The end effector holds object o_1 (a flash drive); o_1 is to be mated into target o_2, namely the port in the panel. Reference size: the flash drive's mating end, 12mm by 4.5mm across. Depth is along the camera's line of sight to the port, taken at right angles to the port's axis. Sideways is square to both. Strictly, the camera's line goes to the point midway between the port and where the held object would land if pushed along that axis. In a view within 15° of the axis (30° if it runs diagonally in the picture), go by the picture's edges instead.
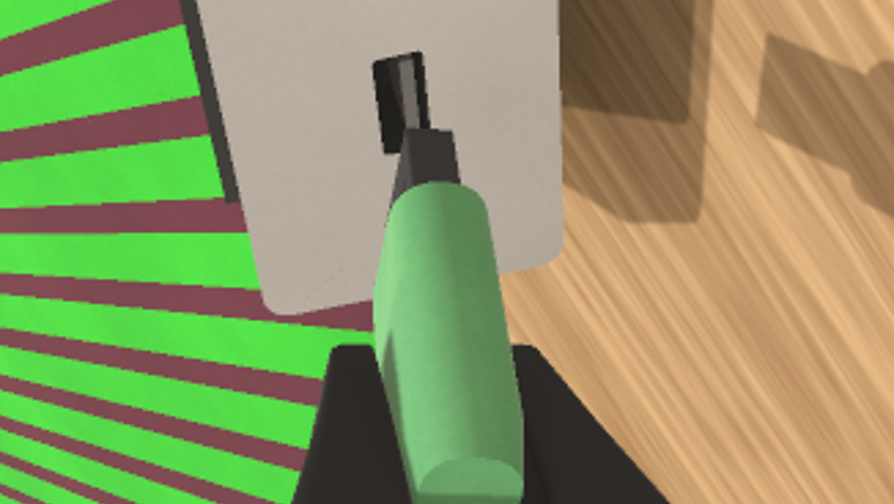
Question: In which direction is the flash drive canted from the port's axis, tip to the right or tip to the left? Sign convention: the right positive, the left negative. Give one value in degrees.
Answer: +5
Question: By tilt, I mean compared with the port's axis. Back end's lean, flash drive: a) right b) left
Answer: b
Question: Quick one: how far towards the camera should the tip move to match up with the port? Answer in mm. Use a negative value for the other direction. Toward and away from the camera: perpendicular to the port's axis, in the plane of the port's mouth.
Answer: -0.6
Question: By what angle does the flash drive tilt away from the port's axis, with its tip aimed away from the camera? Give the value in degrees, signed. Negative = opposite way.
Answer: +6
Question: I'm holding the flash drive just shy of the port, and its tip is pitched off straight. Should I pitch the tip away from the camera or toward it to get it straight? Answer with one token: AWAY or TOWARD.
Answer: TOWARD
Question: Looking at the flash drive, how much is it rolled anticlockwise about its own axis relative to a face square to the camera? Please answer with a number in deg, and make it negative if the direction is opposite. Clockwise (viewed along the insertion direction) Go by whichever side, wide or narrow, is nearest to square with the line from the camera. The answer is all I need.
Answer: -15
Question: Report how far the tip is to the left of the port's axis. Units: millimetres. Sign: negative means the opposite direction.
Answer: +0.5
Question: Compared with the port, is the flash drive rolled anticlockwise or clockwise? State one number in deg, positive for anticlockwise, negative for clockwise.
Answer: -15
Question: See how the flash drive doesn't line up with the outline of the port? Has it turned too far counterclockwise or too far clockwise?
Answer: clockwise
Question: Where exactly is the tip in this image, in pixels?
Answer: (418, 178)
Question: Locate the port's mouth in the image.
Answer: (402, 104)
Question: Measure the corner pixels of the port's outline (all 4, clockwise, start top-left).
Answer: (371, 61), (422, 49), (432, 146), (383, 156)
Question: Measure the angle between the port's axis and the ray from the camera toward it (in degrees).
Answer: 39°
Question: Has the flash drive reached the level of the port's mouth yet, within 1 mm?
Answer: No
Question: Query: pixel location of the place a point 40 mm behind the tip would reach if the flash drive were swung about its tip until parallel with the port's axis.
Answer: (511, 498)
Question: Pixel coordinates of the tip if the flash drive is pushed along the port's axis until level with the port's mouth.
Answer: (396, 102)
